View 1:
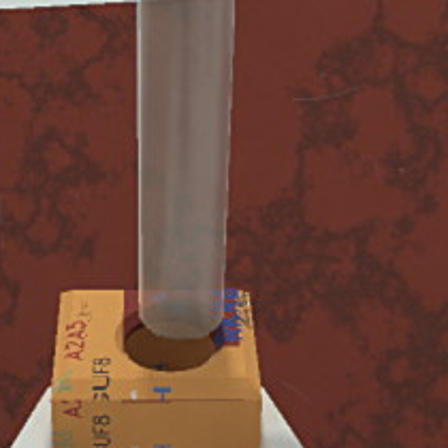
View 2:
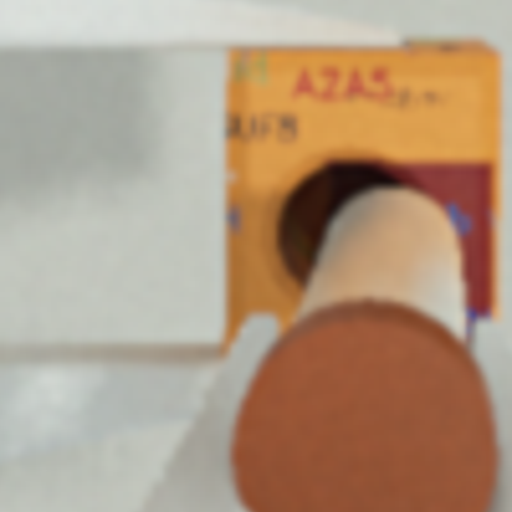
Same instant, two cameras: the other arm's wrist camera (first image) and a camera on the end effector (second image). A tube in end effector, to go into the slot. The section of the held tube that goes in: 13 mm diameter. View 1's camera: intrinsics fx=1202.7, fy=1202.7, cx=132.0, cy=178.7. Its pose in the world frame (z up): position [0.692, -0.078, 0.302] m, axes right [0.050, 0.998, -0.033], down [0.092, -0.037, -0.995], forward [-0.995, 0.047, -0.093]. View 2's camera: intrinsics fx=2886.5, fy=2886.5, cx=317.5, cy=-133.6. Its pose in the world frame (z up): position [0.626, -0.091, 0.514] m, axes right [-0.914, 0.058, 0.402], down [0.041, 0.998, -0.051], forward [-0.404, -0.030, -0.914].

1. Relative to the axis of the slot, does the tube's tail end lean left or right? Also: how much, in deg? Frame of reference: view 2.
Left, 1°
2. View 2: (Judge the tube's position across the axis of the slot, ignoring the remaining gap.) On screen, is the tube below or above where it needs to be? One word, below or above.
below
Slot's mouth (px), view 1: [169, 336]
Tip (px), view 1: [181, 317]
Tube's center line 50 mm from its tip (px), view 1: [185, 19]
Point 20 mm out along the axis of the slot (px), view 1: [170, 225]
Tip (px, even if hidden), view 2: [392, 255]
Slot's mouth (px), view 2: [349, 234]
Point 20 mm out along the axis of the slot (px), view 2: [348, 256]
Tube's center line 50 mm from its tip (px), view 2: [382, 322]
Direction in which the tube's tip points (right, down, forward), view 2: [0.04, 0.03, 1.00]
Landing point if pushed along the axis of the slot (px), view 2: [392, 254]
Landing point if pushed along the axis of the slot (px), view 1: [180, 320]
